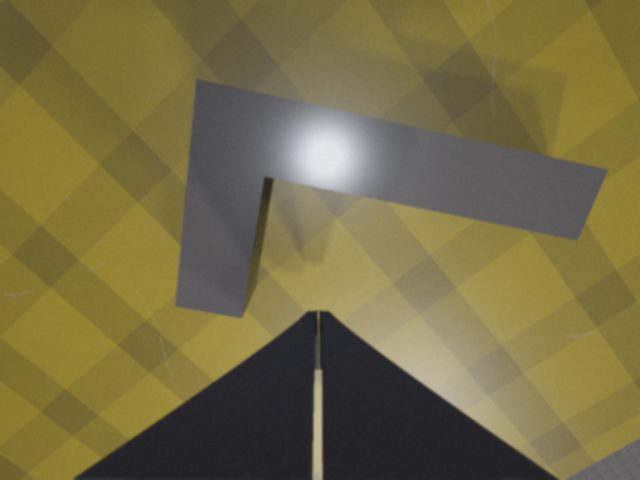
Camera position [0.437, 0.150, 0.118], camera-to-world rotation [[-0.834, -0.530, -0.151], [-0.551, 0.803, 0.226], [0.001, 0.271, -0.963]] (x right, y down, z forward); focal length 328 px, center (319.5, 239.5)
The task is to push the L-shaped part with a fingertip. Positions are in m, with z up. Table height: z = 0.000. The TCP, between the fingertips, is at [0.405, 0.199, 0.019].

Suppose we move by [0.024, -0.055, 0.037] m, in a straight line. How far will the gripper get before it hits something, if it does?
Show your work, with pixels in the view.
Path of the gripper's tip: [318, 325] to [375, 143]
Height above the table: 0.019 m to 0.055 m
Nothing is in the way.
Answer: All the way

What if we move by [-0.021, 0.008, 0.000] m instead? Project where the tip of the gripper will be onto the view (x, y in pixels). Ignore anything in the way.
[355, 370]

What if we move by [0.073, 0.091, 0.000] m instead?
[18, 411]

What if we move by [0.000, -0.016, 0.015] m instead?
[348, 313]

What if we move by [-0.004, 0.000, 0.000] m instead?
[328, 331]
